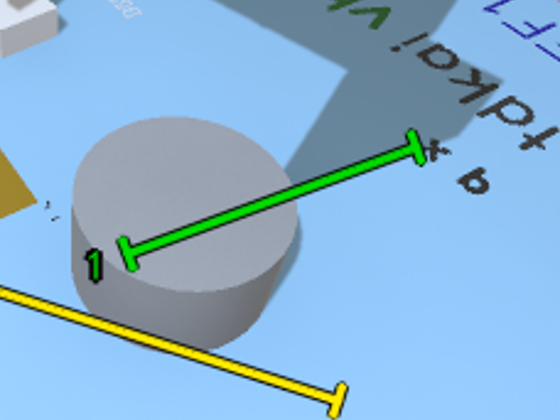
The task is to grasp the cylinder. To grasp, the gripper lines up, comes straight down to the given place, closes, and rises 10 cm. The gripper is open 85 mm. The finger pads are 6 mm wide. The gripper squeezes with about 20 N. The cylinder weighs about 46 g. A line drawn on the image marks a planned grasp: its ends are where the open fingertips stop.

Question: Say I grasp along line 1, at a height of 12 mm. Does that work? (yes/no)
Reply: no
